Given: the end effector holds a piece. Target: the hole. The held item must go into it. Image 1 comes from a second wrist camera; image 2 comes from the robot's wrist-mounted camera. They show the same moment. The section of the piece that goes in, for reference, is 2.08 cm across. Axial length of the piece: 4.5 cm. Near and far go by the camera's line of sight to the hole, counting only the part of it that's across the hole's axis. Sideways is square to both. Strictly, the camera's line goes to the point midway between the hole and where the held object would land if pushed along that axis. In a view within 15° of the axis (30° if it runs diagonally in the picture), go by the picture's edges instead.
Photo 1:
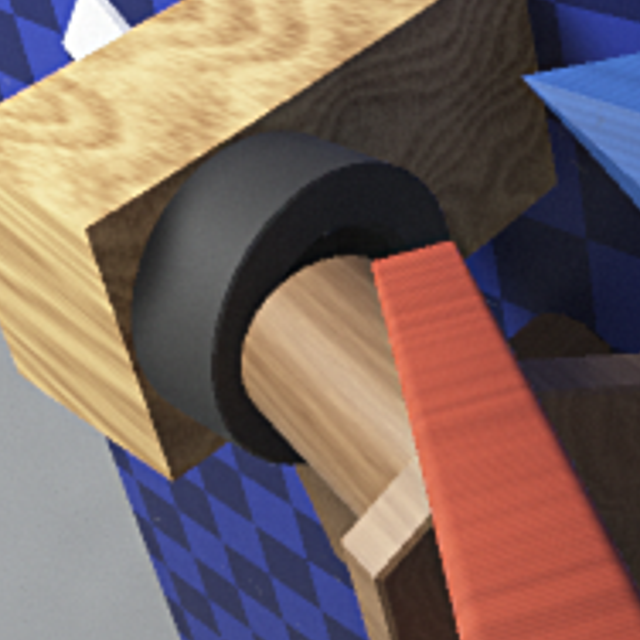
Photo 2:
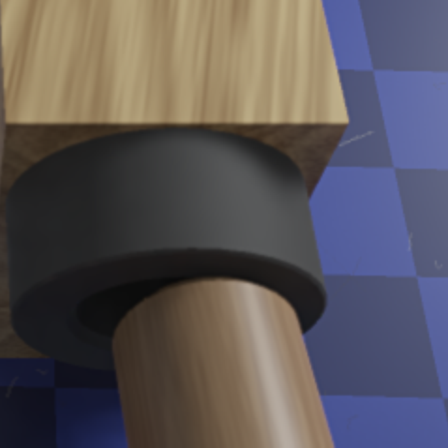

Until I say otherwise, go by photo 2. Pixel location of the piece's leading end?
(201, 323)

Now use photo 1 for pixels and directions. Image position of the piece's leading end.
(319, 334)

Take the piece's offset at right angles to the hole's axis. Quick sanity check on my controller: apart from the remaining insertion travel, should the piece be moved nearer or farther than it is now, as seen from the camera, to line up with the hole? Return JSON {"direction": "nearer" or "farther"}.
{"direction": "farther"}

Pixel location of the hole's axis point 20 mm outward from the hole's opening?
(471, 378)

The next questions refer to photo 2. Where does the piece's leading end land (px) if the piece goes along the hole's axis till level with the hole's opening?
(198, 299)

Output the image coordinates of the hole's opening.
(166, 318)

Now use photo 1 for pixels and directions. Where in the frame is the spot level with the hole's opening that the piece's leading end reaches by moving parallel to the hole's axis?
(302, 325)

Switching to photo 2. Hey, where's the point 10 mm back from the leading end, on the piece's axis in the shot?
(218, 401)

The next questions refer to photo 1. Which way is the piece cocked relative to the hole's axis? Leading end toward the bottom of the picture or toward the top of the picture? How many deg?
10.7 degrees up

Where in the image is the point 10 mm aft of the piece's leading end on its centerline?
(364, 376)

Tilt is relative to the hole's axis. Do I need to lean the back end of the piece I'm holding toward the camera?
No.

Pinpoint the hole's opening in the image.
(342, 318)

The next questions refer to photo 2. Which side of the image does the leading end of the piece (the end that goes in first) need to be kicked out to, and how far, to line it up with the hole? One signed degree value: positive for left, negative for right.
-3.9°

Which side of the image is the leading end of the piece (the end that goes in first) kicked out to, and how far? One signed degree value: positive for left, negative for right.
3.9°
